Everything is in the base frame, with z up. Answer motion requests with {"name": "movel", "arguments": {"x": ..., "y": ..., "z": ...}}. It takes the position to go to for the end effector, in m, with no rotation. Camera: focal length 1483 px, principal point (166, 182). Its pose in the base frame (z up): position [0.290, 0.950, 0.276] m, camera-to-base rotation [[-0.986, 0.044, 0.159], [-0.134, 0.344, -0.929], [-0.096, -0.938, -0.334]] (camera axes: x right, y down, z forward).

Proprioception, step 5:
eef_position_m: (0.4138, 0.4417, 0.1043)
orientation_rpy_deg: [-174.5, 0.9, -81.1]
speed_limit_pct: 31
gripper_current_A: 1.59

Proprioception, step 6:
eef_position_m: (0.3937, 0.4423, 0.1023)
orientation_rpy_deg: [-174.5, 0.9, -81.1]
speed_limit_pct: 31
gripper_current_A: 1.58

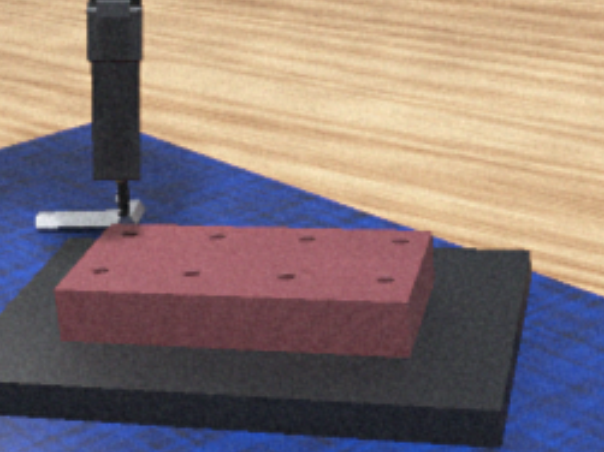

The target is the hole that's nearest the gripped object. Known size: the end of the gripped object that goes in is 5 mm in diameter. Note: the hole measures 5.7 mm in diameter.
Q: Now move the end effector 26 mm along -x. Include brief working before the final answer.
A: Now at (0.3937, 0.4423, 0.1023)
Move by (-0.0260, 0.0000, 0.0000)
x: 0.3937 - 0.0260 = 0.3677
y: 0.4423 + 0.0000 = 0.4423
z: 0.1023 + 0.0000 = 0.1023
Answer: {"name": "movel", "arguments": {"x": 0.3677, "y": 0.4423, "z": 0.1023}}
